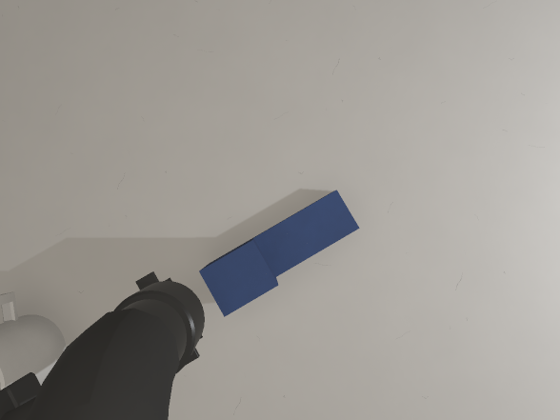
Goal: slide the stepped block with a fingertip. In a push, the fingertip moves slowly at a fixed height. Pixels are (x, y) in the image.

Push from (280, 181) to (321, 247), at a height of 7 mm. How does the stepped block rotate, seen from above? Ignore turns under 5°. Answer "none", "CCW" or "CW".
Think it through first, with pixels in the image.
In the image, it goes mostly down.
The center of mass is at (261, 260).
The push's line passes right of the center of mass.
Pushing down, right of the center of mass, turns it clockwise.
Answer: CW
